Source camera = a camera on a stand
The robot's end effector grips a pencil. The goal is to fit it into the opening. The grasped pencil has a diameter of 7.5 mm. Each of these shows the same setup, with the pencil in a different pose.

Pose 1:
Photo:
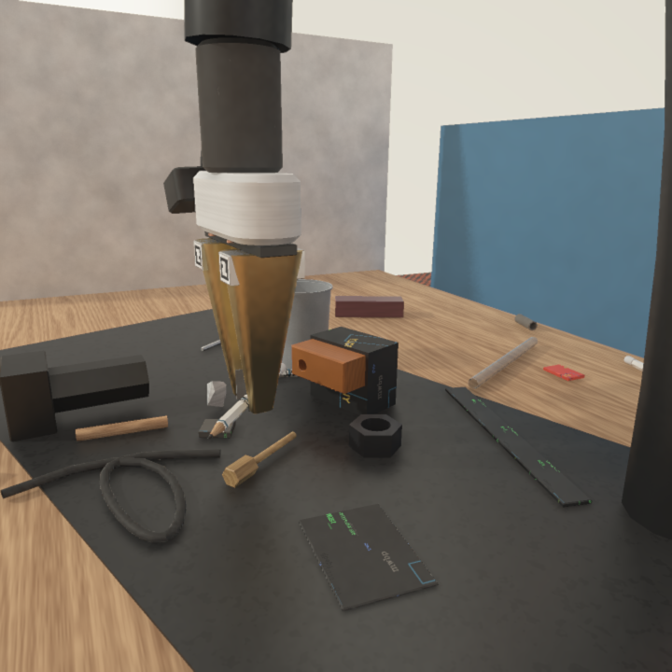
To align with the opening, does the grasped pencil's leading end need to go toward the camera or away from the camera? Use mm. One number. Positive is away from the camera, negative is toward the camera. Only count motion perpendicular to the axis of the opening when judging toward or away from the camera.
1.4
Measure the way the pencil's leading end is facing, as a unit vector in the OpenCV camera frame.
[0.25, -0.28, 0.93]
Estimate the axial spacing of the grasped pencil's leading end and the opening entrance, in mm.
20.6 mm

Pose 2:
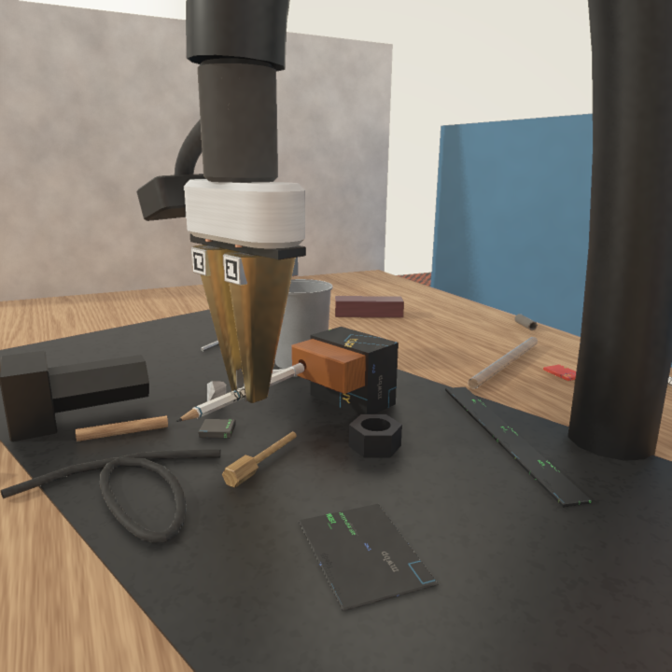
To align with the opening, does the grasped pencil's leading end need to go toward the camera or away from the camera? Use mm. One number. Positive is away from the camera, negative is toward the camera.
-1.0
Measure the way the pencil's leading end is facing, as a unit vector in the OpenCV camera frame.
[0.59, -0.23, 0.77]
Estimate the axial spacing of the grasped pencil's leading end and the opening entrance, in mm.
0.5 mm

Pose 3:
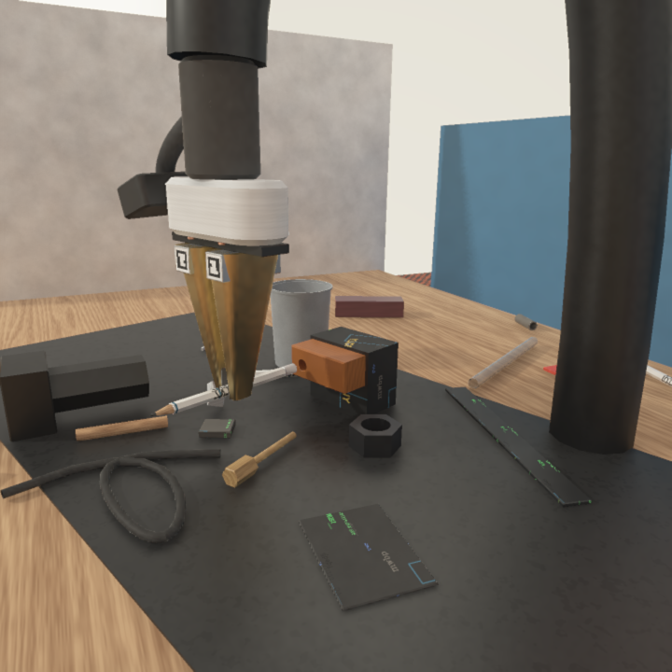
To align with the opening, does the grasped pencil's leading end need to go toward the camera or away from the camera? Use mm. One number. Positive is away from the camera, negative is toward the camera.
0.0
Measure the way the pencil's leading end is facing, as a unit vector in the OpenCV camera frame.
[0.69, -0.21, 0.69]
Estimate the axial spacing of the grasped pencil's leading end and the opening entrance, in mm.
8.1 mm

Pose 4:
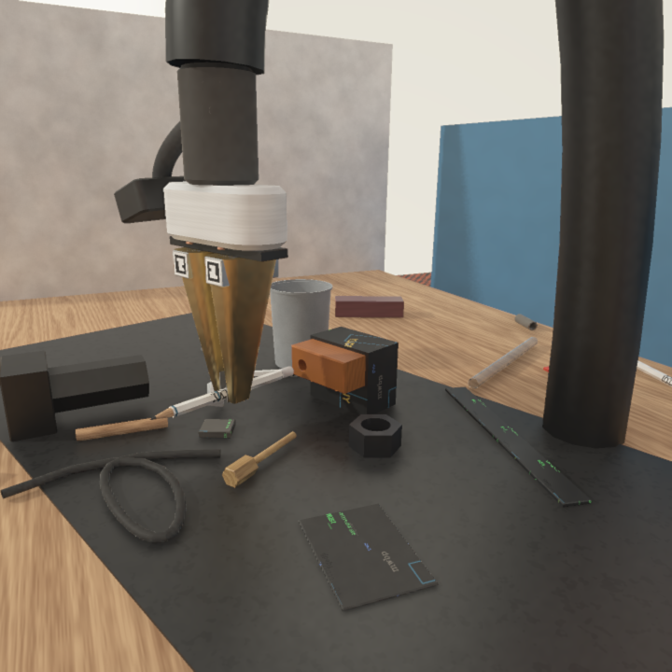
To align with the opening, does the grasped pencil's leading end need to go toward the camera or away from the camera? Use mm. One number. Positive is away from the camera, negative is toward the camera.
-5.4
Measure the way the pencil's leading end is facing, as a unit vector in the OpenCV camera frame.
[0.68, -0.21, 0.71]
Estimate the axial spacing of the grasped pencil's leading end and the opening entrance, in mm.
7.5 mm

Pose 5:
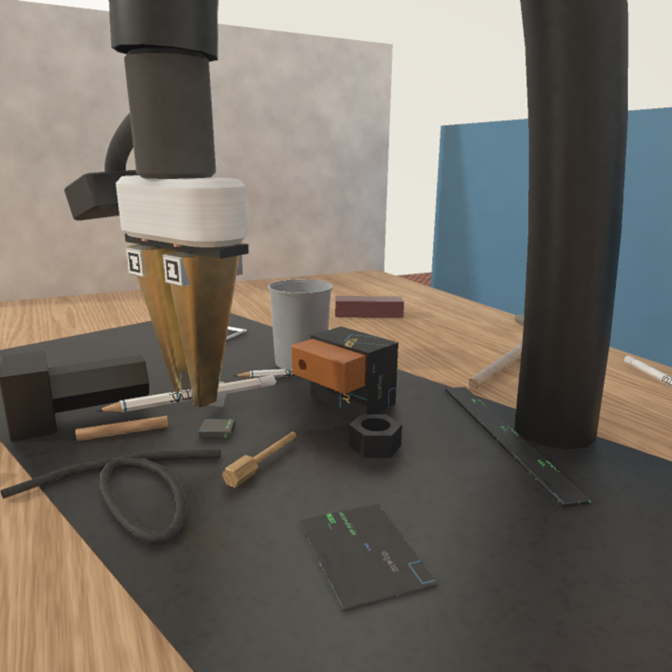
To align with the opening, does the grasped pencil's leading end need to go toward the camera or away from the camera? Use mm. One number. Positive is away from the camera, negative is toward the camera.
7.2
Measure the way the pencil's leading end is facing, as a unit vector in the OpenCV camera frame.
[0.87, -0.12, 0.48]
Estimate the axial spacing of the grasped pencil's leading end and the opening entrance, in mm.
35.6 mm

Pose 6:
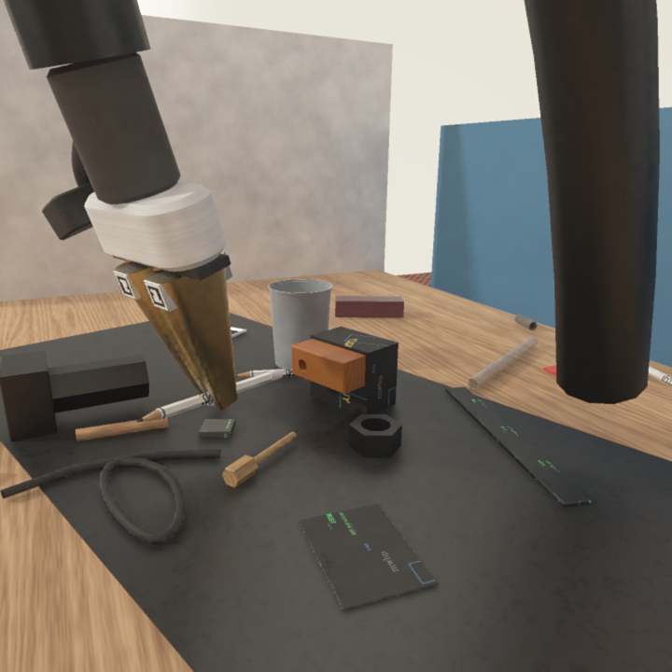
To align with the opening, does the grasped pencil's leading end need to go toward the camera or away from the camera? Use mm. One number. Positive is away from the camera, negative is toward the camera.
-1.7
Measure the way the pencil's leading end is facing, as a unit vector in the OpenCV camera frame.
[0.63, -0.19, 0.76]
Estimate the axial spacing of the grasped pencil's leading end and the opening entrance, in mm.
21.8 mm

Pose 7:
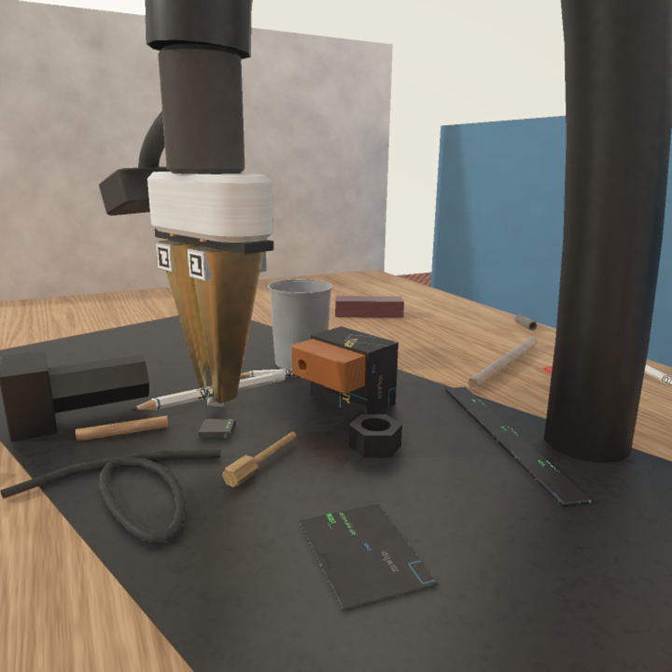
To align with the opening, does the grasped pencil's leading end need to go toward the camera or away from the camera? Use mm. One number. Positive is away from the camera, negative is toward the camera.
0.8
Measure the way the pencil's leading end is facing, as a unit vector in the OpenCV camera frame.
[0.68, -0.12, 0.72]
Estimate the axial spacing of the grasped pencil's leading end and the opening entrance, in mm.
22.0 mm

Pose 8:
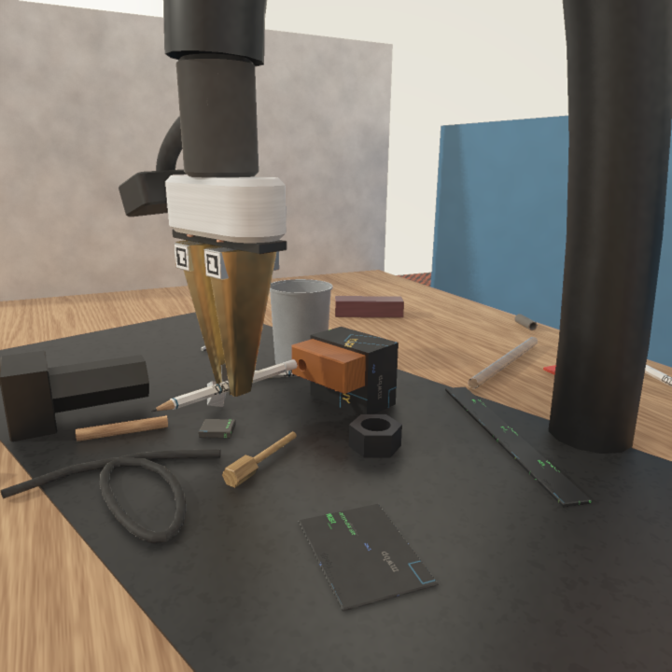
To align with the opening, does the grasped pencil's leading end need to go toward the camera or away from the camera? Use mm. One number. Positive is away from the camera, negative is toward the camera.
-1.6
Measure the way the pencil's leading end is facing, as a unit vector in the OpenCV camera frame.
[0.70, -0.21, 0.68]
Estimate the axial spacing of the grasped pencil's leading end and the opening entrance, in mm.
5.2 mm
